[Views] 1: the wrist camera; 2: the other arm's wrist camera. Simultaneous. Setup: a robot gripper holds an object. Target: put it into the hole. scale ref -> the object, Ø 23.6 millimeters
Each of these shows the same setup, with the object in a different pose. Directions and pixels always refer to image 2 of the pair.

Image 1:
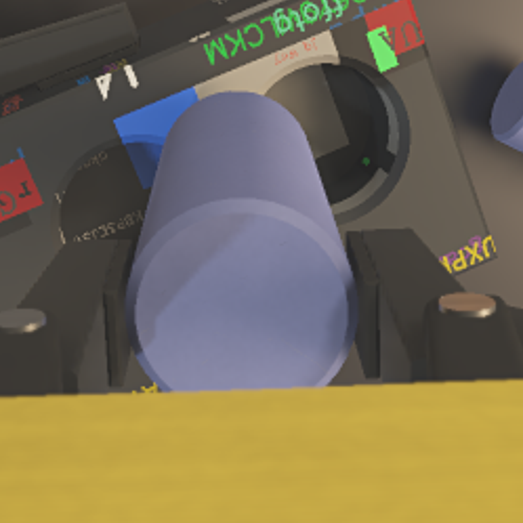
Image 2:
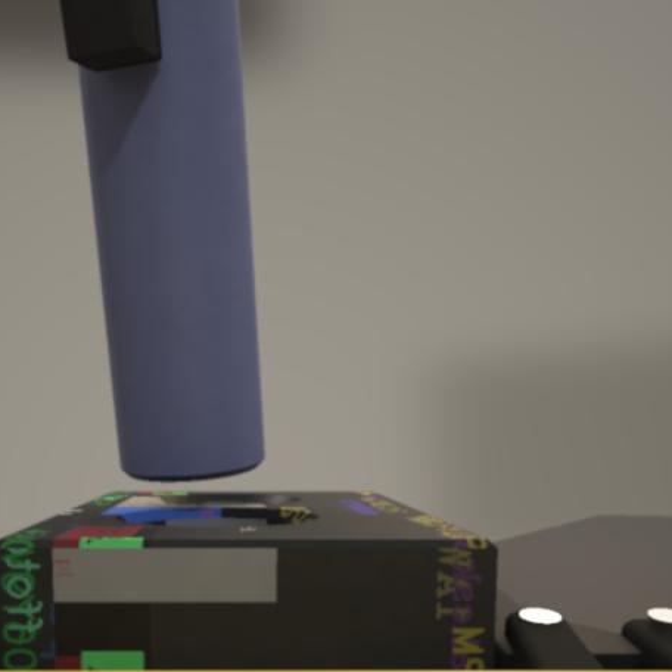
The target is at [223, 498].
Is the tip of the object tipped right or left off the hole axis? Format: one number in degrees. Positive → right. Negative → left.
+4

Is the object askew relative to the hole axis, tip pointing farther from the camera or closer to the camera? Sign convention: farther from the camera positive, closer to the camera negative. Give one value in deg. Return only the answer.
+8

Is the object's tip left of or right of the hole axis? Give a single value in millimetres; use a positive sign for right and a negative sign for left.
-5.0
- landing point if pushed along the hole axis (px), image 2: [193, 505]

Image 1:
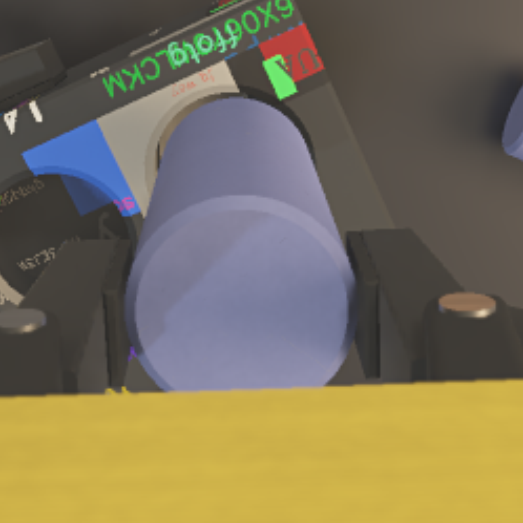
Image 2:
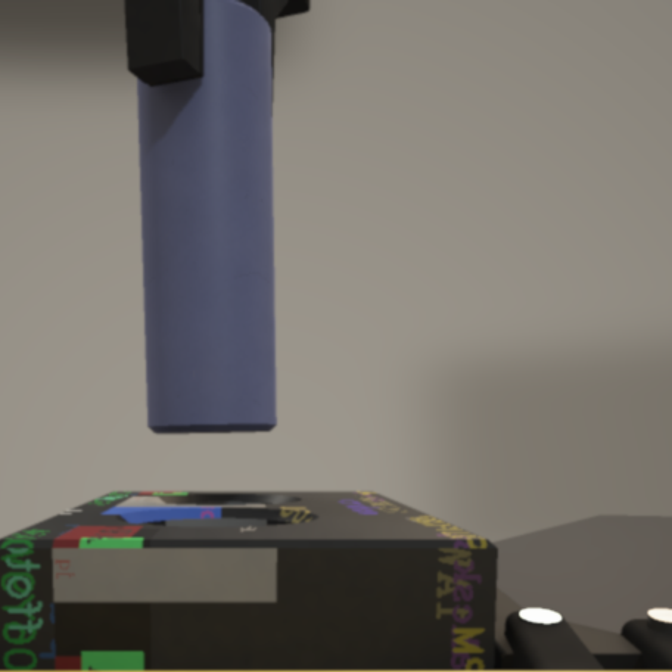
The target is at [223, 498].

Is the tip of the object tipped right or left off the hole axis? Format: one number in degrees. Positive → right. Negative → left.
+1

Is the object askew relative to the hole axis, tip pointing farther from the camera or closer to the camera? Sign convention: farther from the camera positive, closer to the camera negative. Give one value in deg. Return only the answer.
-1

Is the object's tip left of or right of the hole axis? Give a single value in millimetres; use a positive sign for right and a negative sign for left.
-1.9
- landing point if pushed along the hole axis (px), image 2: [212, 498]

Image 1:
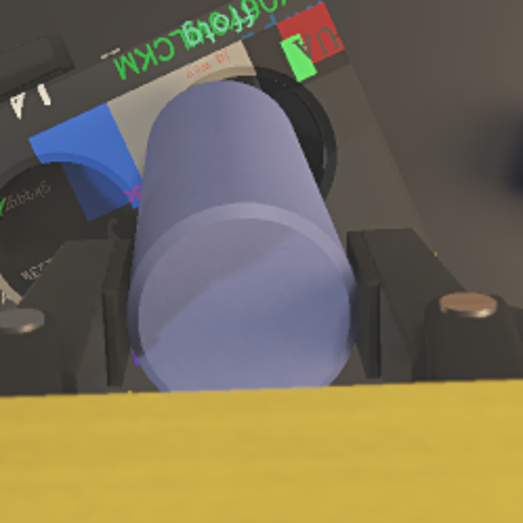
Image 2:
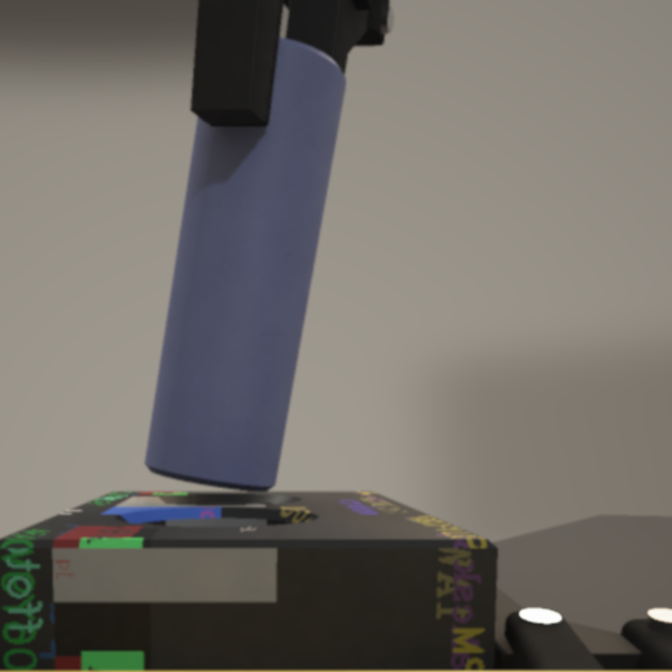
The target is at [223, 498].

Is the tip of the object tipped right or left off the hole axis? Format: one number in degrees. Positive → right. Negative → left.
-10

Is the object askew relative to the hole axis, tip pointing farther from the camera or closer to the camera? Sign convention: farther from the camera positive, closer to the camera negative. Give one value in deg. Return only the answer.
+2

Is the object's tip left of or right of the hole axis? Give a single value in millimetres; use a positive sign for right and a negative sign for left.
-2.5
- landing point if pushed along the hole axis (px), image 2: [209, 500]

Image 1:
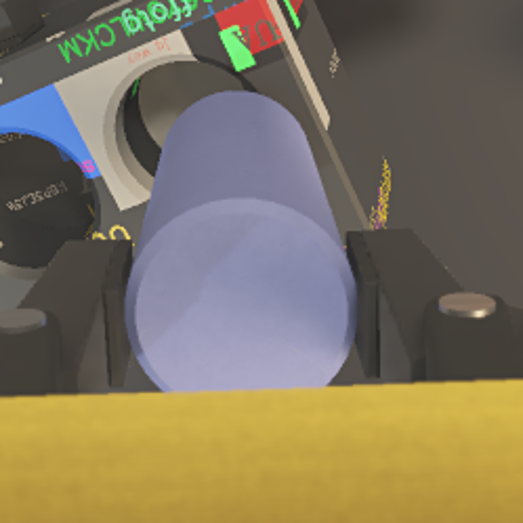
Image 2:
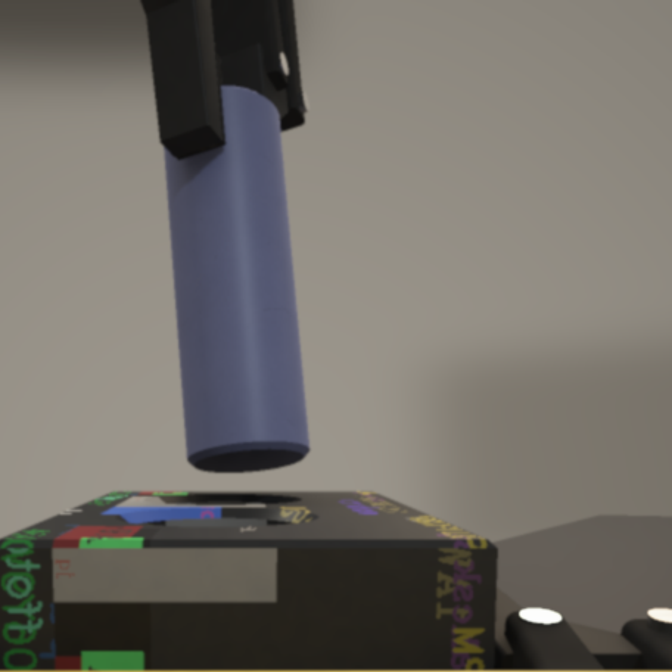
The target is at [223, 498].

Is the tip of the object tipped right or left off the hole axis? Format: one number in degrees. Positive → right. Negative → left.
+5

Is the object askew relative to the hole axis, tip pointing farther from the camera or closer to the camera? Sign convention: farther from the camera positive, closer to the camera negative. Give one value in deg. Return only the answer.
-13

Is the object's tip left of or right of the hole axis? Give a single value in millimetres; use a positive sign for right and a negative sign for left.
+4.9
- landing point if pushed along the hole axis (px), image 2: [249, 496]

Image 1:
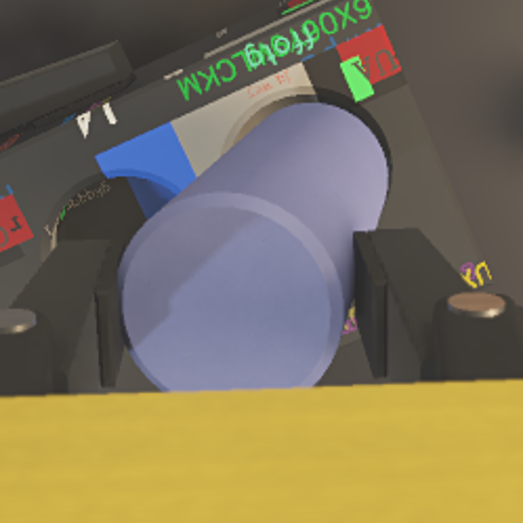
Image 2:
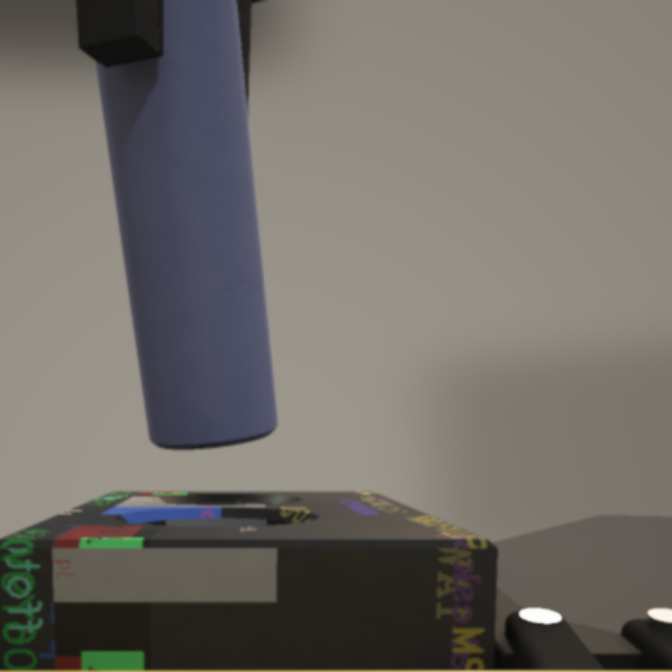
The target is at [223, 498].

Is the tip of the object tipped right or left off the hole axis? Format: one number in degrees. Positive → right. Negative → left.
+7

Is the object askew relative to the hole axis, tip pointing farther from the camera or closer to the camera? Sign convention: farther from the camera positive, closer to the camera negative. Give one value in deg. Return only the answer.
+9

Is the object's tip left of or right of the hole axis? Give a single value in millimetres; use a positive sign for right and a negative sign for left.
-1.5
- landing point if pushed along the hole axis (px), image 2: [214, 498]

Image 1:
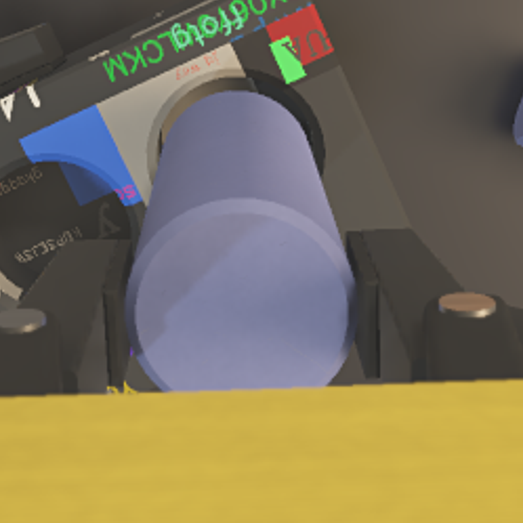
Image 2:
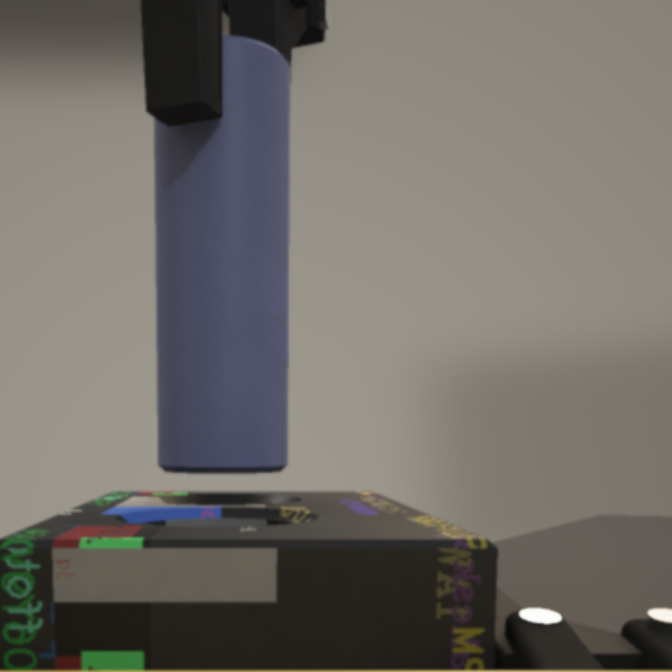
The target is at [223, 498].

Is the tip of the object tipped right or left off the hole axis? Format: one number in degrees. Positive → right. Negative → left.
0

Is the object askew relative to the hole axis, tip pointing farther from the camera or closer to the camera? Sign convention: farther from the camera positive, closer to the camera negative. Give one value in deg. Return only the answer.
0

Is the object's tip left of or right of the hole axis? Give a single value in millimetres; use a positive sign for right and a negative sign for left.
0.0
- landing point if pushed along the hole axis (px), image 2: [223, 498]
